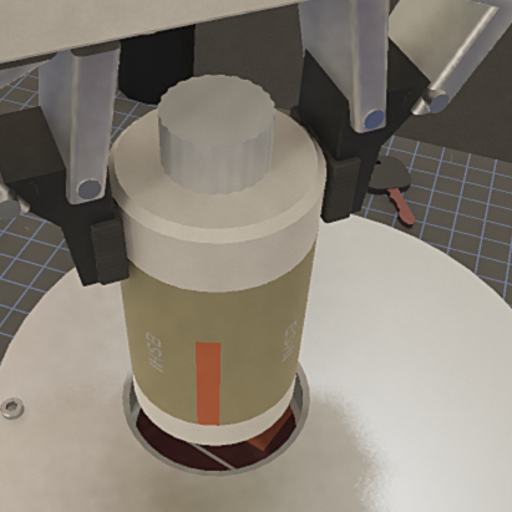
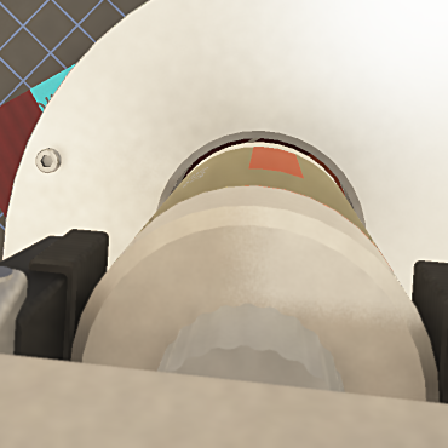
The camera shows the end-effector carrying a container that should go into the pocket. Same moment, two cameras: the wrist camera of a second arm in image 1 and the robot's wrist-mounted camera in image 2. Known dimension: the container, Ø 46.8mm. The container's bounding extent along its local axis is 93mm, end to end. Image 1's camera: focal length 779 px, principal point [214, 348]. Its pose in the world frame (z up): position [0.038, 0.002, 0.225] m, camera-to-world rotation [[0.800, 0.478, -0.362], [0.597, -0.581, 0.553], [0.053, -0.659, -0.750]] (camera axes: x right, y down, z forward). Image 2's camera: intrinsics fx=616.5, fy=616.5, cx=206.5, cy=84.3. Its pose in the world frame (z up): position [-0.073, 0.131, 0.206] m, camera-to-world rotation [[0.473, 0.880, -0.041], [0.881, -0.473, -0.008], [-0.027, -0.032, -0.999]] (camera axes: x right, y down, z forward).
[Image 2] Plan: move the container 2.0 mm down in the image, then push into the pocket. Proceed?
Yes. It's already straight, so go ahead.
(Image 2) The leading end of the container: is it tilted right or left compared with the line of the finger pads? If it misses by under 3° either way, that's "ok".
ok
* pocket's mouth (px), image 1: [216, 392]
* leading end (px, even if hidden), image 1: [214, 379]
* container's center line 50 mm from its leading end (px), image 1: [215, 260]
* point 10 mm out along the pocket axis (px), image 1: [216, 372]
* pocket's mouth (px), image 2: [258, 236]
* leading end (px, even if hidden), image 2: [258, 233]
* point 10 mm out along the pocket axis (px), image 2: [257, 247]
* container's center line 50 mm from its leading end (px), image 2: [254, 305]
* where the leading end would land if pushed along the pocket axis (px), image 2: [259, 229]
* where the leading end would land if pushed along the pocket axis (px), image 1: [214, 387]
